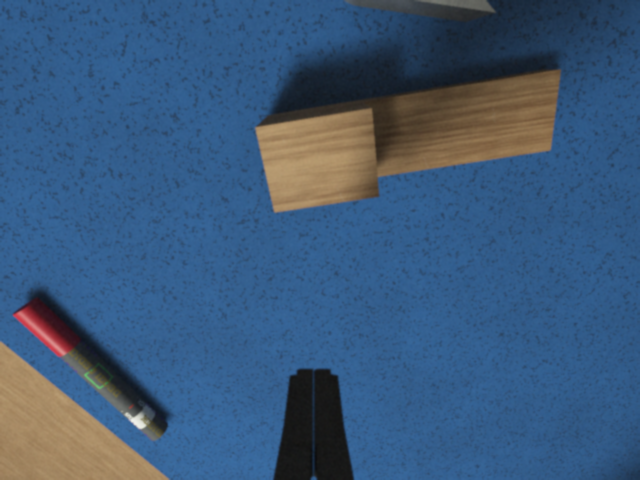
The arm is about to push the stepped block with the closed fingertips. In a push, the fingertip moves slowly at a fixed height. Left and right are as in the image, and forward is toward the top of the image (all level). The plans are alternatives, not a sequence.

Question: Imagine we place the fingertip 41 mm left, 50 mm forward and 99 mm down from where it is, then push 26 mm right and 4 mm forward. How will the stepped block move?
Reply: It slides along with almost no turn.

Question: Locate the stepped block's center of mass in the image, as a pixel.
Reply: [371, 142]

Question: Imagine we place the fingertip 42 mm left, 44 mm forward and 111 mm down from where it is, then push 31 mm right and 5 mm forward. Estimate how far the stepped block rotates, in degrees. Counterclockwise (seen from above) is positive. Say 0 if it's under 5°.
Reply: 0

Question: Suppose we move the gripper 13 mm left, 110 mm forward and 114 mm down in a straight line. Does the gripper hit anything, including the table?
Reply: Yes

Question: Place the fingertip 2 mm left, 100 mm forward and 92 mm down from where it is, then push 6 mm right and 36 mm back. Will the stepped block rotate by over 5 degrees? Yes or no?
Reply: Yes
